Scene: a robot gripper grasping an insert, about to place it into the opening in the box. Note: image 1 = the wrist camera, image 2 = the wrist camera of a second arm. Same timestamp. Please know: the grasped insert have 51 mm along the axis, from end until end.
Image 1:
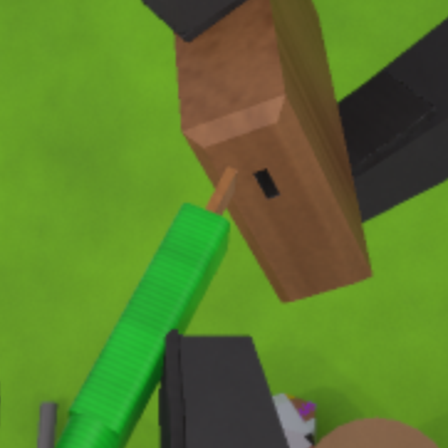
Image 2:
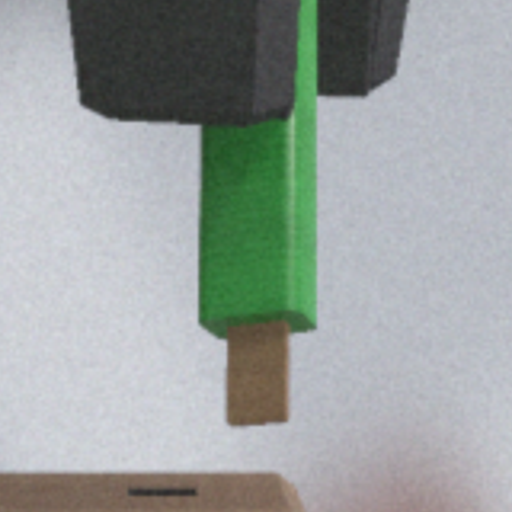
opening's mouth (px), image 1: (266, 184)
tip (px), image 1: (231, 178)
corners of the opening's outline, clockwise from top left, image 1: (253, 173), (266, 169), (279, 194), (267, 198)
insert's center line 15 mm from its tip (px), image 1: (166, 299)
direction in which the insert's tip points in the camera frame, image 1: [0.47, -0.79, 0.40]
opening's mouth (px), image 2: (162, 491)
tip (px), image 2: (257, 423)
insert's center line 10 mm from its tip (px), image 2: (257, 271)
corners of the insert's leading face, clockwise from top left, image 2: (226, 424), (284, 419), (289, 422), (231, 427)
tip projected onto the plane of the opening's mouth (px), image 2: (255, 481)
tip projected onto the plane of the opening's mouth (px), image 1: (228, 151)

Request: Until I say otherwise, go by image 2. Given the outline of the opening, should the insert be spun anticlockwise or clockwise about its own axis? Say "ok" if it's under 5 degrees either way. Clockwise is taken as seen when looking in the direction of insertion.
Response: anticlockwise

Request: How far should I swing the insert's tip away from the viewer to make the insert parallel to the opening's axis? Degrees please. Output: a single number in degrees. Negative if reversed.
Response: 30

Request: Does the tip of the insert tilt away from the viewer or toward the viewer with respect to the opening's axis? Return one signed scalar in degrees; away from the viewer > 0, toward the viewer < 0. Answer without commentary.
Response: -30

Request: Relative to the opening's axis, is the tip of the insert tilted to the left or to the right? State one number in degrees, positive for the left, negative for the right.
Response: -2

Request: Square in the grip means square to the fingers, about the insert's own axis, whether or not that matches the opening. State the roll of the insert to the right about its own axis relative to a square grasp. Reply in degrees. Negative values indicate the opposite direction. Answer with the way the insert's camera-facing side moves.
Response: 3

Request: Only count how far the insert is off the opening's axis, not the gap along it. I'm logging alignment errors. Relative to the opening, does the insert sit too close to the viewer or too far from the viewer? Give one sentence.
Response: It sits too far from the viewer.

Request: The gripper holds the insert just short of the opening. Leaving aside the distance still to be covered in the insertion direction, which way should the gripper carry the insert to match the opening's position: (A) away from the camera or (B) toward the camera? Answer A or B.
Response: B

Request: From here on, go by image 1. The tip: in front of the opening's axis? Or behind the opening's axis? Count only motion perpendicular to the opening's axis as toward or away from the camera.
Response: in front

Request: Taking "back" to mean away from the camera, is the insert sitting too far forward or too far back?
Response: too far forward
